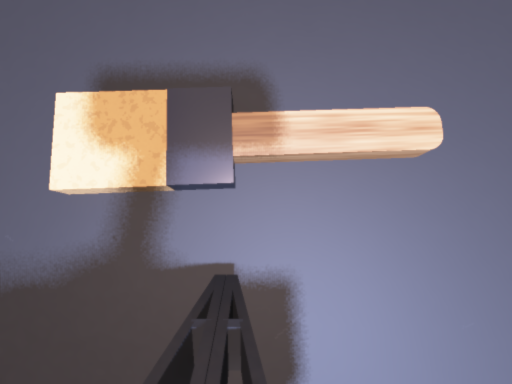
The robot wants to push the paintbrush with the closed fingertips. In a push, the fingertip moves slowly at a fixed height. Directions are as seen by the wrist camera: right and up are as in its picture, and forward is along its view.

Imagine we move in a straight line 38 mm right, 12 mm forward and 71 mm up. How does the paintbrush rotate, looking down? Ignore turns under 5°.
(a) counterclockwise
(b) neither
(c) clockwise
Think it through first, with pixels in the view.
The push goes from [226, 285] to [320, 108].
In the view, it goes mostly up.
The center of mass is at [221, 139].
The push's line passes right of the center of mass.
Pushing up, right of the center of mass, turns it counterclockwise.
Answer: a
